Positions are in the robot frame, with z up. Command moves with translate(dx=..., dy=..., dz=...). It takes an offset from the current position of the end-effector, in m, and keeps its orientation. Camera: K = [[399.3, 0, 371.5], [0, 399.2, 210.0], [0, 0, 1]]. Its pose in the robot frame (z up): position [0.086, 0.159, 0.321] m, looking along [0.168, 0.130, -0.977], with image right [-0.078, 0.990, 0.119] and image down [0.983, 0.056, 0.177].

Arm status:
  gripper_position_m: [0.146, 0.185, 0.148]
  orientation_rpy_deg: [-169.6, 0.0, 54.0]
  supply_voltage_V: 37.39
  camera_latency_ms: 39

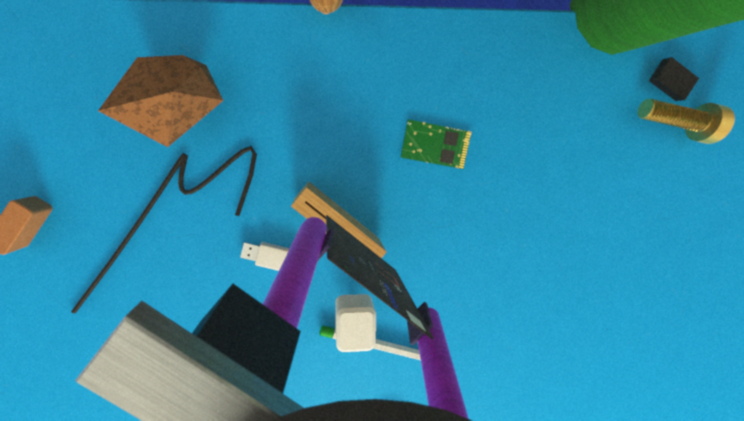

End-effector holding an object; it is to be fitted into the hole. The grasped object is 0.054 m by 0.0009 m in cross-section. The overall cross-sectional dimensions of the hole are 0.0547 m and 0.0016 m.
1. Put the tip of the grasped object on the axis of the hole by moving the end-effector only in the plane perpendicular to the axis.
translate(dx=-0.001, dy=-0.014, dz=0.000)
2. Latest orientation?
[-169.6, 0.0, 54.0]
